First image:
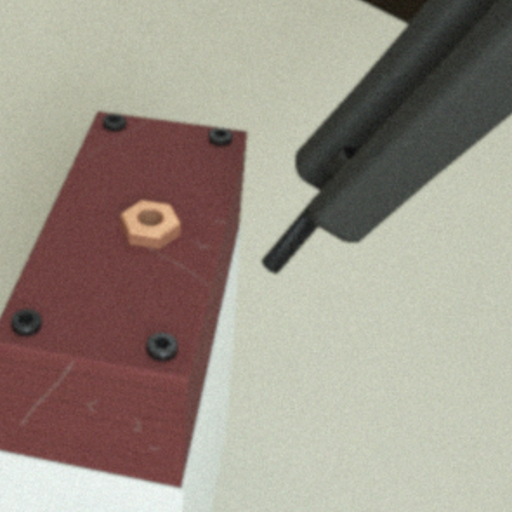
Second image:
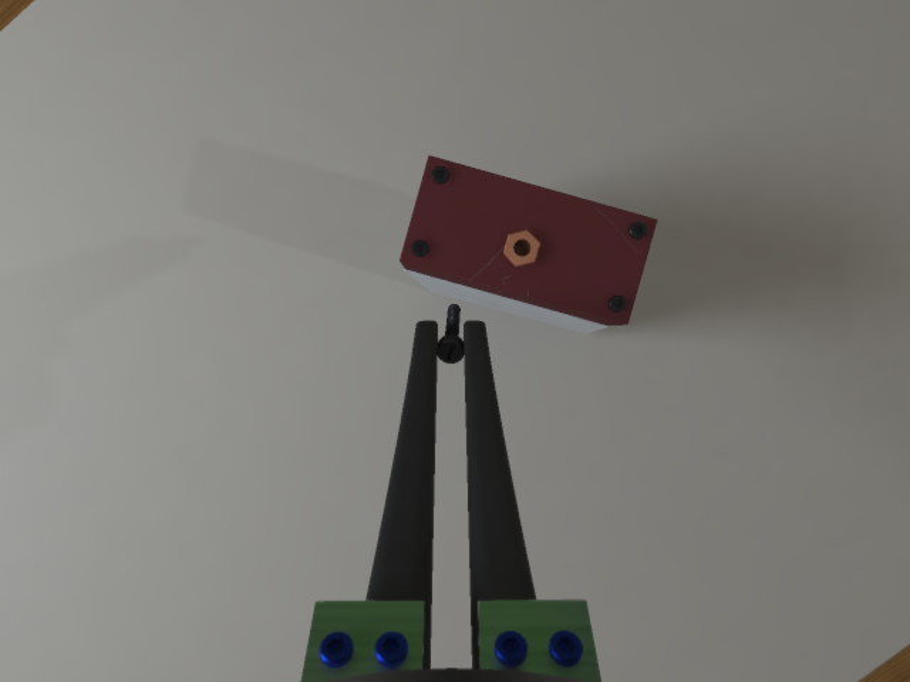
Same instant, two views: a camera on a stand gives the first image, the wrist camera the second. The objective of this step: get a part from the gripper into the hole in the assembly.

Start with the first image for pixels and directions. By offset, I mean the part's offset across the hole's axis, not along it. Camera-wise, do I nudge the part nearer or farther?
farther

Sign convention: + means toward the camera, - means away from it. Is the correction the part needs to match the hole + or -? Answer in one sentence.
The correction is -.

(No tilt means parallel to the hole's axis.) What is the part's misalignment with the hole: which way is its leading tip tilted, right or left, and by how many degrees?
Left, 29 degrees

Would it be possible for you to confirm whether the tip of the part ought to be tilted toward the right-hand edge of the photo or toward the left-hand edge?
It ought to be tilted toward the right-hand edge.

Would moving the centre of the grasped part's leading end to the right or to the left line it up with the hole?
left

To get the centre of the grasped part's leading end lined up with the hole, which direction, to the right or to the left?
left
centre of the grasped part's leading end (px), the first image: (270, 266)
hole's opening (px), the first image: (150, 217)
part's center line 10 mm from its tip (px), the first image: (302, 228)
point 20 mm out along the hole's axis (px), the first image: (152, 133)
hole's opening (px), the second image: (522, 247)
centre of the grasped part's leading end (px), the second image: (454, 309)
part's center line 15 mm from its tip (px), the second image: (452, 332)
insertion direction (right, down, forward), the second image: [-0.01, -0.01, 1.00]
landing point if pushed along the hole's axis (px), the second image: (454, 309)
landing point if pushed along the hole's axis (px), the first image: (267, 291)
